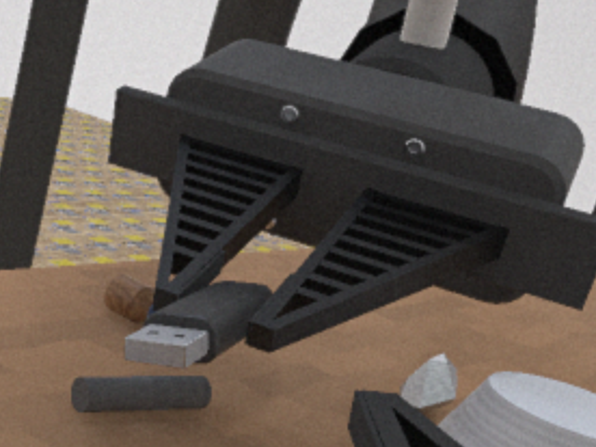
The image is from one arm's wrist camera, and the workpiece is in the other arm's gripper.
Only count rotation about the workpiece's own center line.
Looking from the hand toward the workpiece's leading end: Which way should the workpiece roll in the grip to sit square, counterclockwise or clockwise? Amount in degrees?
counterclockwise, 13°

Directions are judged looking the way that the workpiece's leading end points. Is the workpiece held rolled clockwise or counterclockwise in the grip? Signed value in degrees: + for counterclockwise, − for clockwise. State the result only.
-13

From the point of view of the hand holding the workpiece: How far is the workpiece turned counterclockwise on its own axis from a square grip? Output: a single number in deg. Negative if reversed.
-13
